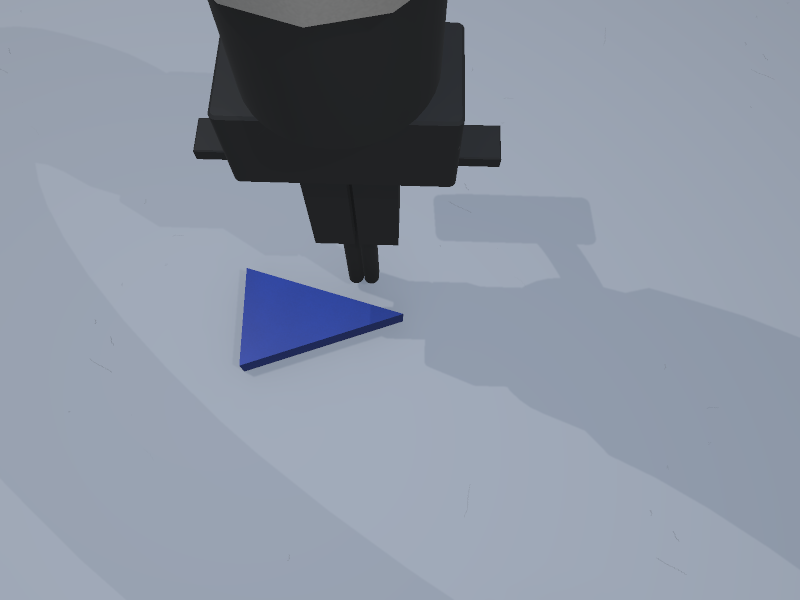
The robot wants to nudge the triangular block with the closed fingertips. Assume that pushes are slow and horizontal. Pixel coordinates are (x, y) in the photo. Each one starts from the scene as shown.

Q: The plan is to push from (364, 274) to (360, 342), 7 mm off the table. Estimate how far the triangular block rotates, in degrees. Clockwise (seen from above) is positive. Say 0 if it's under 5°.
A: 32

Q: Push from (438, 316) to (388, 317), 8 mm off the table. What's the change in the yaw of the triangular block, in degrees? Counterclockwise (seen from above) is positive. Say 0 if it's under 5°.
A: 0

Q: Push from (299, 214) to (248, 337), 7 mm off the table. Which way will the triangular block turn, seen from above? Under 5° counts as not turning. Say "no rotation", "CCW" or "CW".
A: CCW

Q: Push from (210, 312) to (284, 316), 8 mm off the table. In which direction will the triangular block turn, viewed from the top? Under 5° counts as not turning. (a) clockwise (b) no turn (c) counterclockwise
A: b

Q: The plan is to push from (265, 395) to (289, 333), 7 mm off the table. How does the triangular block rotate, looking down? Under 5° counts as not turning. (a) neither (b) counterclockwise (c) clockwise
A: c

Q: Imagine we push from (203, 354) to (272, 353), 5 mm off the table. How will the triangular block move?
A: It slides, and turns counterclockwise by about 20° (seen from above).

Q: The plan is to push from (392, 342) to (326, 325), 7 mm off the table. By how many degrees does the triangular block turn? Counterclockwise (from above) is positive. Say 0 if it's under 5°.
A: 19

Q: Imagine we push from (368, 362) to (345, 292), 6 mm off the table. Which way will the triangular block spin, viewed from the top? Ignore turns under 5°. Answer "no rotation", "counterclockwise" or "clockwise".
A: counterclockwise

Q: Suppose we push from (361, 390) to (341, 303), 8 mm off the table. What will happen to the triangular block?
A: It slides, and turns counterclockwise by about 30° (seen from above).

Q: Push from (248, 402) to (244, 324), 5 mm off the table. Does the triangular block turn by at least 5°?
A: Yes

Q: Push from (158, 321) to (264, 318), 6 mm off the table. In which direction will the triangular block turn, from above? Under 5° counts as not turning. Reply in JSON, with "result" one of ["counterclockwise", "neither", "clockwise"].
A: {"result": "neither"}

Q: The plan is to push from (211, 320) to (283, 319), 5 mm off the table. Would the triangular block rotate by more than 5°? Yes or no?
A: No

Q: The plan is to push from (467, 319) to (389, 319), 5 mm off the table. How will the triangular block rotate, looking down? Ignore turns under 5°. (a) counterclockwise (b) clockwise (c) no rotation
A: c
